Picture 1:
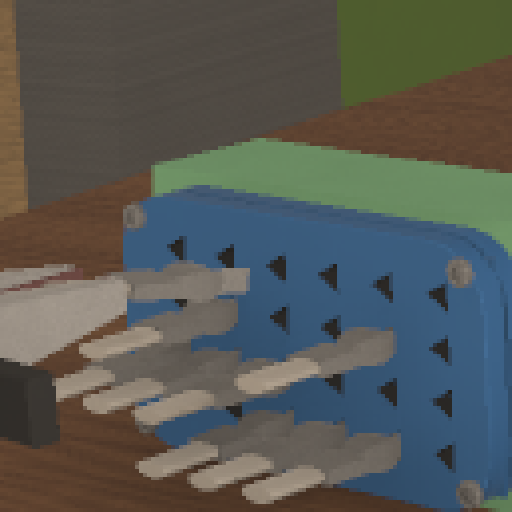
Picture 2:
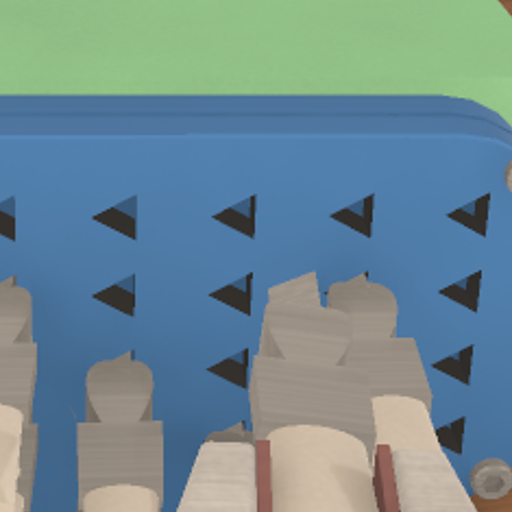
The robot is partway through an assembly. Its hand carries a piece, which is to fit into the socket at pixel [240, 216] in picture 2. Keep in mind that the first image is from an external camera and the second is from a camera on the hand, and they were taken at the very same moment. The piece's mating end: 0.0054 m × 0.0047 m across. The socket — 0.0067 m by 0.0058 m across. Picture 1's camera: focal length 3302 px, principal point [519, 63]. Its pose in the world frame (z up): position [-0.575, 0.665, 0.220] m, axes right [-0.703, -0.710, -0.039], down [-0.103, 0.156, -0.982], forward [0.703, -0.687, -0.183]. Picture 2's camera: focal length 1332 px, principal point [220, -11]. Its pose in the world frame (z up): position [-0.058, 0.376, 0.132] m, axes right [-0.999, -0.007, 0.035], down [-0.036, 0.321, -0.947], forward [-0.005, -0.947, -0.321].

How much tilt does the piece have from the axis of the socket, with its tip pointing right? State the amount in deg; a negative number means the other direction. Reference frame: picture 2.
3
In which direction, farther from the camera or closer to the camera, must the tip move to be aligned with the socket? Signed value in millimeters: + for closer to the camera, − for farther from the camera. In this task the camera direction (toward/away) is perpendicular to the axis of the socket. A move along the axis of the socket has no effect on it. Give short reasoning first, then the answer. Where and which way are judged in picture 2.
Picture 2: tip at [296, 291], socket at [240, 216]
Picture 1: tip at [243, 277], socket at [331, 276]
Let g be the gap along the axis, d the offset away from picture 2's camera, and s the offset to the right in picture 2
s ≈ 4.6 mm
In picture 2 it looks 9.0 mm out along the axis: 0.49 g + 0.87 d - 0.02 s = 9.0
In picture 1 it looks 17.0 mm out along the axis: 0.72 g + 0.07 d - 0.69 s = 17.0
Solving: g = 28.6 mm, d = -5.6 mm
=> -5.6
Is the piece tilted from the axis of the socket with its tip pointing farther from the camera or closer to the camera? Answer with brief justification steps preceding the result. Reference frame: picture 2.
If it were straight, the piece would be seen about 33° from end-on
It's seen about 23° from end-on
Its back end leans 33 - 23 = 10° closer to the camera, so its tip points farther from the camera
=> farther
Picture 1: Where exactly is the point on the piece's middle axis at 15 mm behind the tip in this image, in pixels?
[186, 282]
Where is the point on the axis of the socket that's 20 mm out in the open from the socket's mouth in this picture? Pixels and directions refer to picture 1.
[264, 297]
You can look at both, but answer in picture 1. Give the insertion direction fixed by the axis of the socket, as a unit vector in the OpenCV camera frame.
[0.65, -0.16, 0.75]
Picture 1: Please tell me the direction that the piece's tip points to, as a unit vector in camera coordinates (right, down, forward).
[0.71, -0.01, 0.70]
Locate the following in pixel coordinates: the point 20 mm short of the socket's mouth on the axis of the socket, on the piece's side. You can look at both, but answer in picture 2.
[256, 300]
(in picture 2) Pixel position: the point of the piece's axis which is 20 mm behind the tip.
[307, 378]
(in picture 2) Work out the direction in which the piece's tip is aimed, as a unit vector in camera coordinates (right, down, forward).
[0.01, -0.18, 0.98]
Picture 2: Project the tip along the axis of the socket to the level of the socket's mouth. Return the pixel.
[266, 171]
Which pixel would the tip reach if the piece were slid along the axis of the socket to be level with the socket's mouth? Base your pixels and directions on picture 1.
[340, 248]
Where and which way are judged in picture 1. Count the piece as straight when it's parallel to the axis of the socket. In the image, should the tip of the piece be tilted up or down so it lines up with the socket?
up
